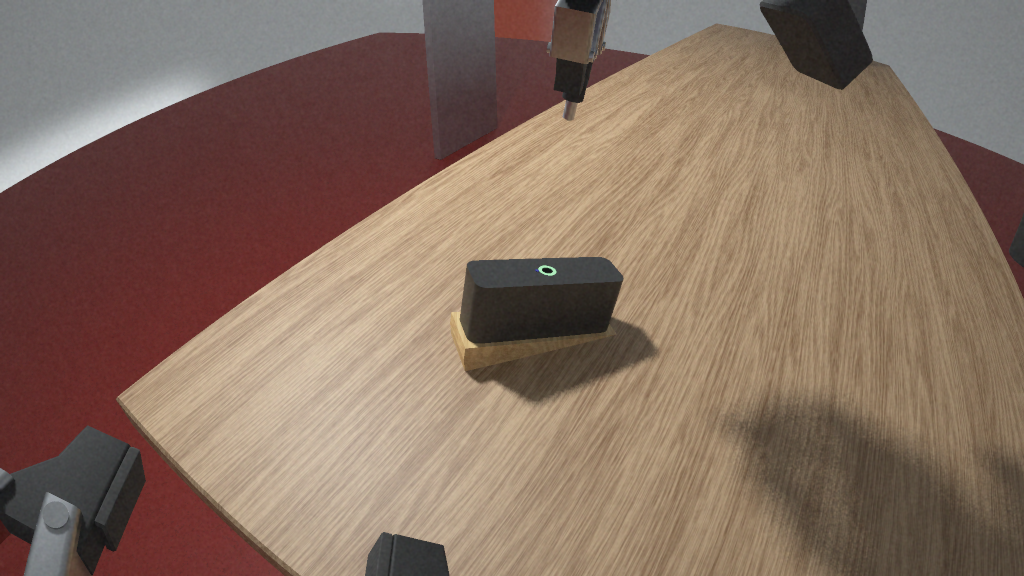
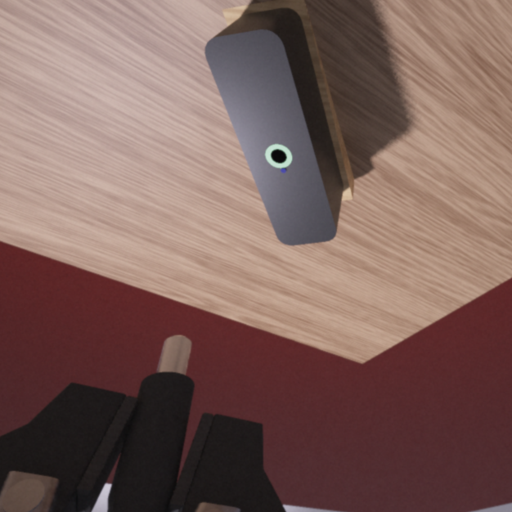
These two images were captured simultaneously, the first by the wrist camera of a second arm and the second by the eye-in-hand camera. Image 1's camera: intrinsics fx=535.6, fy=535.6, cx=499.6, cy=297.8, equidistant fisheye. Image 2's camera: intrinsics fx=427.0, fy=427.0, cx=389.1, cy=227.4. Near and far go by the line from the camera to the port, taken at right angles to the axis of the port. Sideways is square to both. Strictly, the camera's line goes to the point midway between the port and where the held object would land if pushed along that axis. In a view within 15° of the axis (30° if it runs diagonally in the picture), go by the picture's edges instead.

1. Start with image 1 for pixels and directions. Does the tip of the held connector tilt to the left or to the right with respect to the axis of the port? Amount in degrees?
1° left
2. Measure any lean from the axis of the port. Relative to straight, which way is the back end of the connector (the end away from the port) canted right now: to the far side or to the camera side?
Camera side
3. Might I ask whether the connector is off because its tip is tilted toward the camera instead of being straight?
No
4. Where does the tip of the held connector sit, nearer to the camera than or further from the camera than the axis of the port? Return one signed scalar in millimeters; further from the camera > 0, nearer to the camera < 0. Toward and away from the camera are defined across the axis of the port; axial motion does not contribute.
4.7
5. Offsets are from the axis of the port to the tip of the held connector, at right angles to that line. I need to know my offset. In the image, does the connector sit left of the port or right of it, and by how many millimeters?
Left of it, 5.7 mm
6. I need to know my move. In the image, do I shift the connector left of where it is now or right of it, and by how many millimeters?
Right of it, 5.7 mm
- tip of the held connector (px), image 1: [567, 119]
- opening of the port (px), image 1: [547, 270]
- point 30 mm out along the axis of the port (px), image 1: [558, 219]
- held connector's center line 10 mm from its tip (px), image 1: [572, 100]
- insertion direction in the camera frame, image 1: [-0.15, 0.82, 0.56]
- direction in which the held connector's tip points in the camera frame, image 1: [-0.14, 0.70, 0.70]
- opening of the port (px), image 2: [278, 156]
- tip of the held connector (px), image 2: [178, 340]
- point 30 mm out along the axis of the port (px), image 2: [258, 202]
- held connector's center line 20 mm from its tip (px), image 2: [157, 429]
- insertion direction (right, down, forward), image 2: [0.00, -0.60, 0.80]
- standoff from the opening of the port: 79.1 mm
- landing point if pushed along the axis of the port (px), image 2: [263, 165]
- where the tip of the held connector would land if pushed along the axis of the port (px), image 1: [537, 263]
